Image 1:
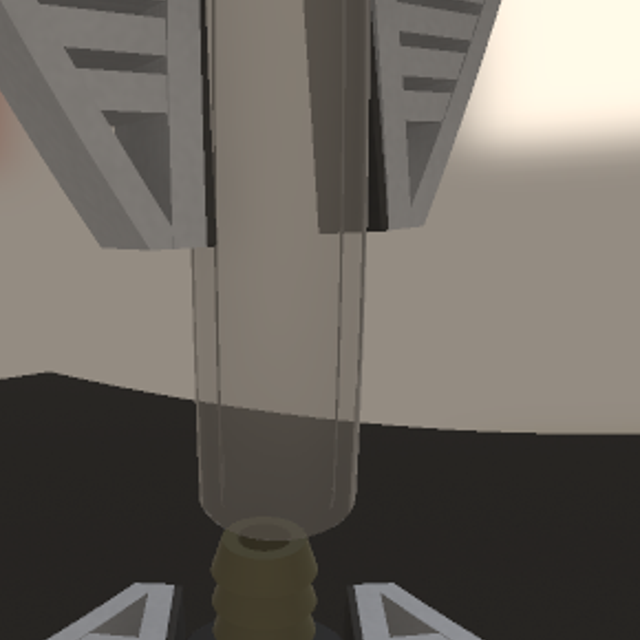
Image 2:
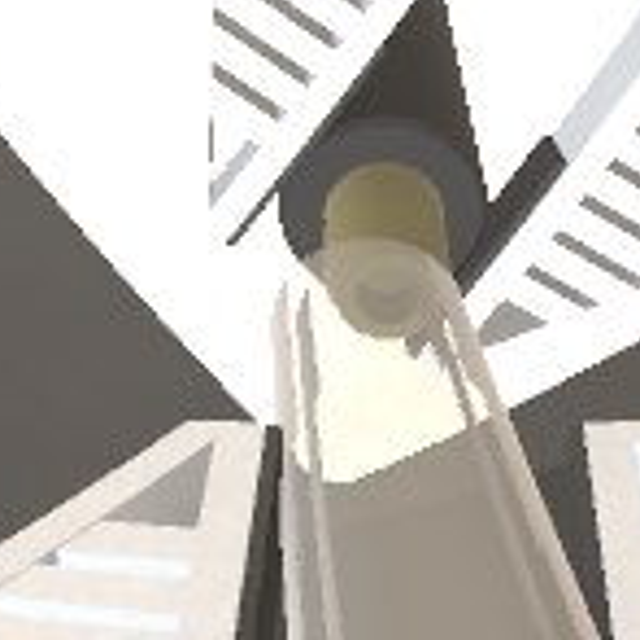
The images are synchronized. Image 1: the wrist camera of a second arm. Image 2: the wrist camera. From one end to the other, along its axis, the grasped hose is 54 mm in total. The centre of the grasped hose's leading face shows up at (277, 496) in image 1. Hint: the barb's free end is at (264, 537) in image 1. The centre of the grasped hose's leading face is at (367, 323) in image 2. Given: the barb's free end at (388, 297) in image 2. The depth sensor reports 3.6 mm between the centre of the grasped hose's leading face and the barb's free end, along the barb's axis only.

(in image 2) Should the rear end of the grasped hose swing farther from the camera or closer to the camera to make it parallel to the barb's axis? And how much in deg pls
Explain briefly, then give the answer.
If it were straight, the grasped hose would be seen about 29° from end-on
It's seen about 24° from end-on
Its rear end leans 29 - 24 = 5° closer to the camera, so its leading end points farther from the camera
Answer: Farther, 5°
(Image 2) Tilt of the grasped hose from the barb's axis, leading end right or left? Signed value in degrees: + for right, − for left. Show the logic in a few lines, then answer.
Leading end at (367, 323)
30 mm back along its center line: (418, 551)
If it were straight, that would be at (375, 594)
The difference has a component of 44.6 px right
At about 21.11 px/mm, that's 44.6 / 21.11 = 2.1 mm
Its rear end leans asin(2.1 / 30) = 4° that way, so its leading end points left
Answer: -4
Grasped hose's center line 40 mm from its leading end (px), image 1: (278, 8)
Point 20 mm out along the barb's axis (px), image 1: (264, 319)
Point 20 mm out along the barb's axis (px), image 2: (397, 451)
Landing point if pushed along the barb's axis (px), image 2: (367, 298)
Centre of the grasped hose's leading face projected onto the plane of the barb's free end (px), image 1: (277, 531)
